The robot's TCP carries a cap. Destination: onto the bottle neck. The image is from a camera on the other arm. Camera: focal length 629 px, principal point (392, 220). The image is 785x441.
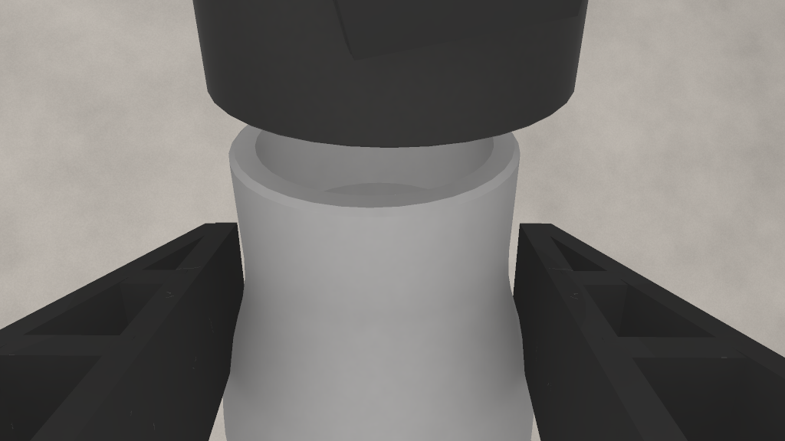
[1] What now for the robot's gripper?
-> Move the cap 2.1 mm to the left and 3.8 mm away from the viewer. Then push it straight on.
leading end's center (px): (391, 72)
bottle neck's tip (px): (374, 137)
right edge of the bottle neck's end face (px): (512, 136)
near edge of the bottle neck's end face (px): (373, 207)
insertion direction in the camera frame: [0.00, 0.85, 0.53]
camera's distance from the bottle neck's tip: 8.4 cm
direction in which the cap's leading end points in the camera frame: [0.00, 0.85, 0.53]
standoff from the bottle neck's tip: 10.1 mm
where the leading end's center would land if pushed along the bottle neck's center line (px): (391, 149)
